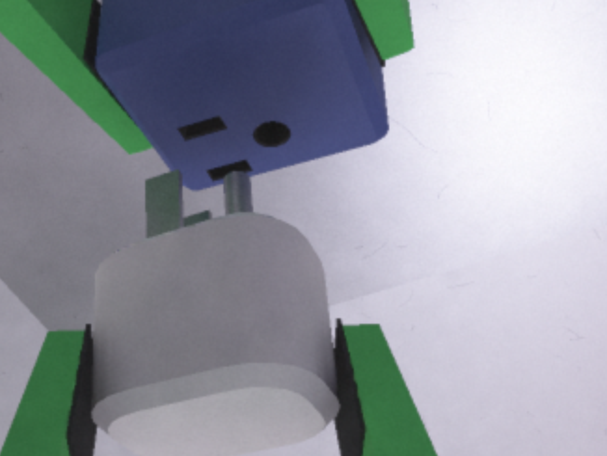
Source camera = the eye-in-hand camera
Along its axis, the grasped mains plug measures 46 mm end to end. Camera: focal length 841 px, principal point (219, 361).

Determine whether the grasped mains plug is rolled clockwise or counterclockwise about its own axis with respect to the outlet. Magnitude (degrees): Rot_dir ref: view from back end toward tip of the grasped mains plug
Counterclockwise, 0.7°

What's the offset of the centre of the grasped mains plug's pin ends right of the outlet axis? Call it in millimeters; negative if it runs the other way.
-6.4

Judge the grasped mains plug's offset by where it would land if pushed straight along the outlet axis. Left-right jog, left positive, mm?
-6.4 mm

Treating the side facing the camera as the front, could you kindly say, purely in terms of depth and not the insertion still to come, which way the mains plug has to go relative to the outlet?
Toward the back

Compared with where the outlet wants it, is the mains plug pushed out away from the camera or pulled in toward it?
Pulled in

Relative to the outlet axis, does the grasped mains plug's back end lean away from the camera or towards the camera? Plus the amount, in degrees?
Towards, 0.4°

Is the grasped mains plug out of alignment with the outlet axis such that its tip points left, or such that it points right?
Left

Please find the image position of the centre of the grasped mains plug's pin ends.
(206, 187)

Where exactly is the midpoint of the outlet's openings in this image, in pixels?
(241, 143)

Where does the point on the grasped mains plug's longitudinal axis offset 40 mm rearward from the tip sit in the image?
(215, 393)

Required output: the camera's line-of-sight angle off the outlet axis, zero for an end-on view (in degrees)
49.0°

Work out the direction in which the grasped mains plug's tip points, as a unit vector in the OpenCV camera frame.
[-0.04, -0.89, 0.45]

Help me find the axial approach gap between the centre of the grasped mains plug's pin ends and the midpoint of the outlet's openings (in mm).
11.5 mm

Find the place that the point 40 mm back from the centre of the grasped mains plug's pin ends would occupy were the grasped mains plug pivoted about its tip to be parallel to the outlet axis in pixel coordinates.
(203, 394)

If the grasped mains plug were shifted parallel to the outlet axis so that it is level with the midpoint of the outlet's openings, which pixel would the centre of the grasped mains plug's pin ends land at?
(206, 136)
